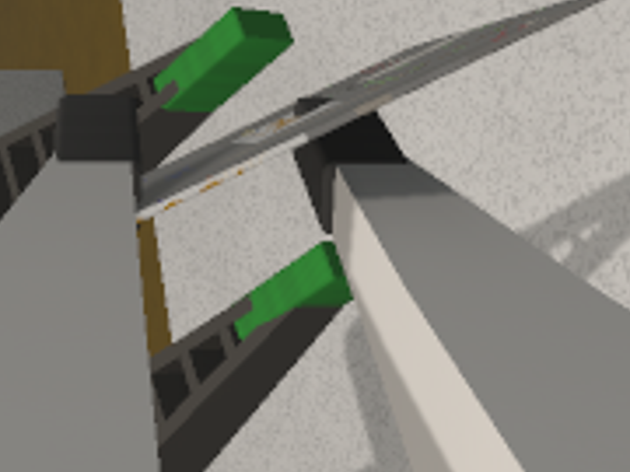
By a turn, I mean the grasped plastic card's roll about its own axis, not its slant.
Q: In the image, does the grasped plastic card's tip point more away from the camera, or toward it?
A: away
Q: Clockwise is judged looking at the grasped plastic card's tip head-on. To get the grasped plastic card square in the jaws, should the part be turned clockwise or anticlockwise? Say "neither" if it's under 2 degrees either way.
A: anticlockwise
